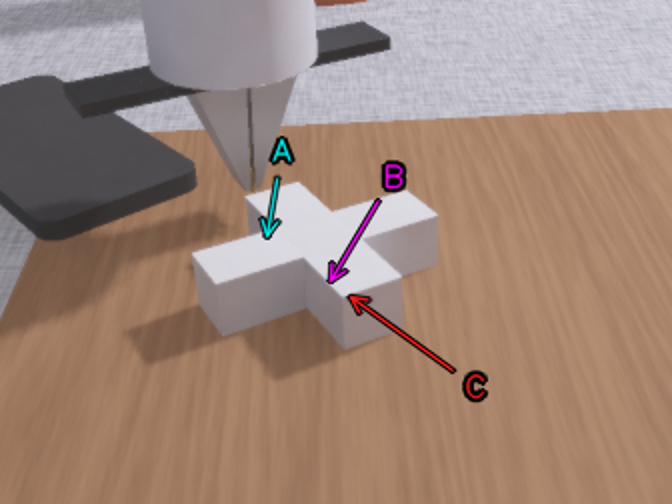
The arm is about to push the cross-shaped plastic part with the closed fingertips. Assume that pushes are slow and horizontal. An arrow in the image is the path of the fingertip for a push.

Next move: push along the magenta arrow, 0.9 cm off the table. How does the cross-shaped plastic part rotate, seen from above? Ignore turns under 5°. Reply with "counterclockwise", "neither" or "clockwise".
clockwise
